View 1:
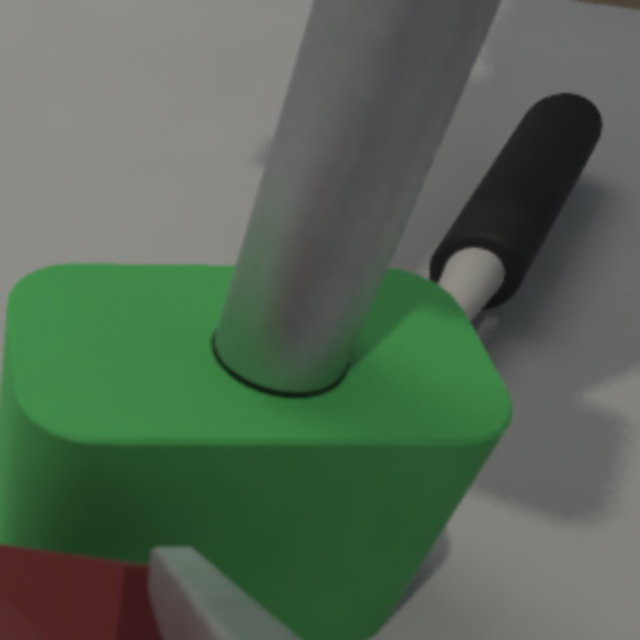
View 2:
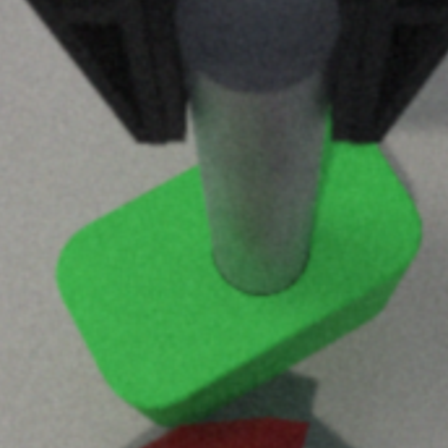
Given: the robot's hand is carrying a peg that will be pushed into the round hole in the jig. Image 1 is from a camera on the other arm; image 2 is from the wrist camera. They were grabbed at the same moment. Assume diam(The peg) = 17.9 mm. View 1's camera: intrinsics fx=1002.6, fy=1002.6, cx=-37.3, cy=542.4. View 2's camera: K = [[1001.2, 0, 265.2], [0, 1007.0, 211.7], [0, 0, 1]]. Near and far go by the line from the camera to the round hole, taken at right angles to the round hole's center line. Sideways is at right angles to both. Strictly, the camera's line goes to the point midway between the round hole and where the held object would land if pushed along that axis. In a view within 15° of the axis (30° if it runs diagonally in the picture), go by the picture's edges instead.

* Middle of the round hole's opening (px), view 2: (261, 247)
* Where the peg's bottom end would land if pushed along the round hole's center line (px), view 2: (260, 248)
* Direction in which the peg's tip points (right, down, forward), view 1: [-0.05, 0.66, 0.75]
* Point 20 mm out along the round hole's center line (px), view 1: (324, 224)
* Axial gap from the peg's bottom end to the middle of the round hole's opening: 0.6 mm
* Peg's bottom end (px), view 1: (279, 349)
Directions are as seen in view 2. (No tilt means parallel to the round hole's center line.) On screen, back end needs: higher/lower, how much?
Lower, 2.6°
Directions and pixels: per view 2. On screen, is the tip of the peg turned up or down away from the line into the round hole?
down
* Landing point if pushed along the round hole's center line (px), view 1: (278, 352)
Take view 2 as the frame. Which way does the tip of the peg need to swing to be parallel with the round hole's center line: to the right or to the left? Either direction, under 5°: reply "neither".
neither
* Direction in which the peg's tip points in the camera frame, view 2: [0.00, 0.33, 0.95]
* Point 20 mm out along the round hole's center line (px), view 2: (261, 217)
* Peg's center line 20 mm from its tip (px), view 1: (326, 217)
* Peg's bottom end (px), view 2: (260, 247)
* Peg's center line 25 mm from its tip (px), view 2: (260, 202)
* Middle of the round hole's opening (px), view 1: (279, 352)
